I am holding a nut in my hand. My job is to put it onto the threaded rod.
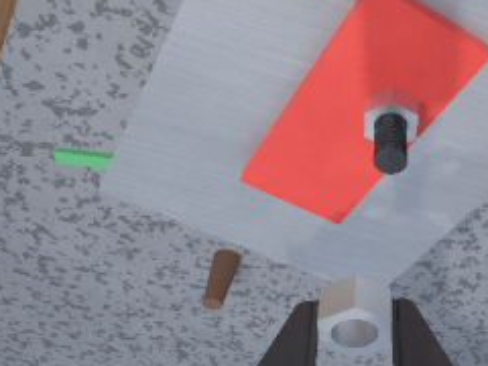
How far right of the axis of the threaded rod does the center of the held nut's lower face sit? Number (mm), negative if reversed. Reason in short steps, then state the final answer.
Leading end at x=355, y=299, threaded rod at x=390, y=162
Gap along the axis ≈ 42.8 mm
Pushed straight on, it lands at x=363, y=188
Its miss has a component of 25.9 px left
Scale that way ≈ 2.92 px/mm
Offset = 25.9 / 2.92 = 8.9 mm
Answer: -8.9

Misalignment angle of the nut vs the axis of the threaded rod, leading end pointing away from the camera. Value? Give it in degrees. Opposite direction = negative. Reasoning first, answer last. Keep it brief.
Leading end at x=355, y=299
10 mm back along its center line: x=354, y=333
If it were straight, that would be at x=352, y=334
The difference has a component of 1.2 px toward the camera
At about 2.06 px/mm, that's 1.2 / 2.06 = 0.6 mm
Its tail end leans asin(0.6 / 10) = 3° that way, so its leading end points away from the camera
Answer: 3

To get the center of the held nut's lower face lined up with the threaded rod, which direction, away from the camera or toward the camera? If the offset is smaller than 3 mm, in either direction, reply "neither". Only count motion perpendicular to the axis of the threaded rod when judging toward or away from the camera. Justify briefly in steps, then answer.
Leading end at x=355, y=299, threaded rod at x=390, y=162
Gap along the axis ≈ 42.8 mm
Pushed straight on, it lands at x=363, y=188
Its miss has a component of 27.1 px away from the camera
Scale that way ≈ 2.11 px/mm
Offset = 27.1 / 2.11 = 12.8 mm
Answer: Toward

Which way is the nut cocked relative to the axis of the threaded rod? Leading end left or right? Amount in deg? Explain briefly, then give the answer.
Leading end at x=355, y=299
10 mm back along its center line: x=354, y=333
If it were straight, that would be at x=352, y=334
The difference has a component of 1.7 px right
At about 3.79 px/mm, that's 1.7 / 3.79 = 0.4 mm
Its tail end leans asin(0.4 / 10) = 2° that way, so its leading end points left
Answer: Left, 2°

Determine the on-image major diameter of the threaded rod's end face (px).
34 px

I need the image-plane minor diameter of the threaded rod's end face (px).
25 px

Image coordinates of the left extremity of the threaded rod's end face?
x=373, y=162

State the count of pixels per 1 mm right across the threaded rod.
3.0

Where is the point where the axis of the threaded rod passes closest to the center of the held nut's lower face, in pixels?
x=389, y=273
